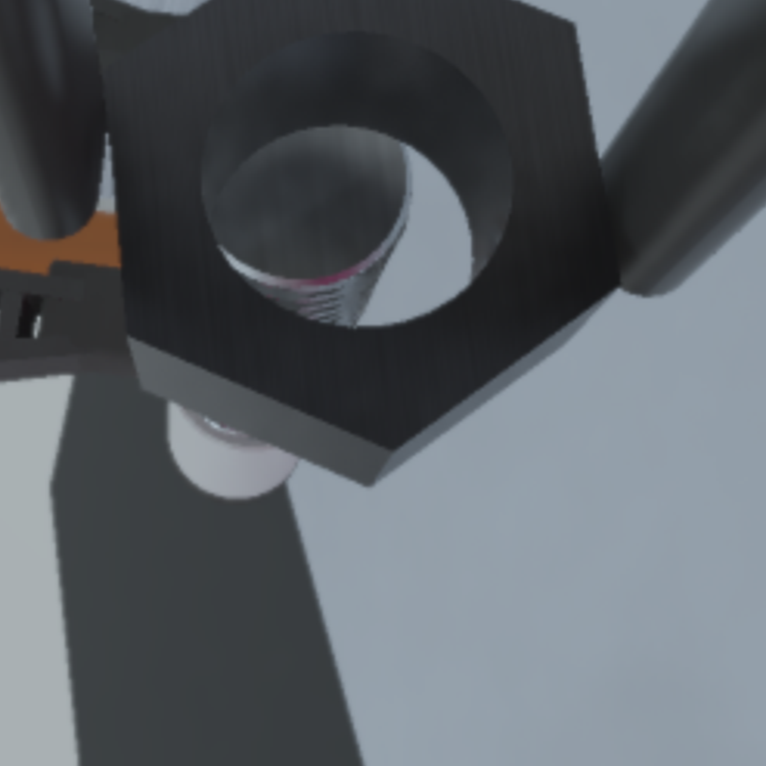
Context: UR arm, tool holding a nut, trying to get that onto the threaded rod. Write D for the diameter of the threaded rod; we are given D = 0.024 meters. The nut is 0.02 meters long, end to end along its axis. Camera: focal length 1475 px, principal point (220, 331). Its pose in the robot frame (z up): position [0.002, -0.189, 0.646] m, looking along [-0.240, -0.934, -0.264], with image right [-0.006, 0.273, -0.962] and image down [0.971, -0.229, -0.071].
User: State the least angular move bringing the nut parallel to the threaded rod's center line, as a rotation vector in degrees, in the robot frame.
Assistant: [-2, 0, 0]

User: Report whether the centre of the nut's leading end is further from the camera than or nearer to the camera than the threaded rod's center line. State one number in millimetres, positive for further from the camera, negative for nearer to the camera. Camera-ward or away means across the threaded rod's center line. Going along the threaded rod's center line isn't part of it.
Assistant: -9.4

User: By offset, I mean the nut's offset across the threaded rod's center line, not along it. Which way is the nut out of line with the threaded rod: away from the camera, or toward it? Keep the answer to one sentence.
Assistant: It is out of line toward the camera.

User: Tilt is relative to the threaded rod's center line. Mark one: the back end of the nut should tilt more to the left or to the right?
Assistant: right

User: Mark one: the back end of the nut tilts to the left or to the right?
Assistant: left

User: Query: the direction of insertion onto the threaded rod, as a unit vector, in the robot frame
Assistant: [0.00, -0.97, -0.24]
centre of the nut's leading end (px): (338, 251)
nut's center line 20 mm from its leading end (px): (356, 177)
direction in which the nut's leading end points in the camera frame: [0.01, 0.24, 0.97]
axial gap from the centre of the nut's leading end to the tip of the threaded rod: 9.1 mm
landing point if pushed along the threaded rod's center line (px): (328, 278)
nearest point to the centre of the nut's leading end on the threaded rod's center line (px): (306, 142)
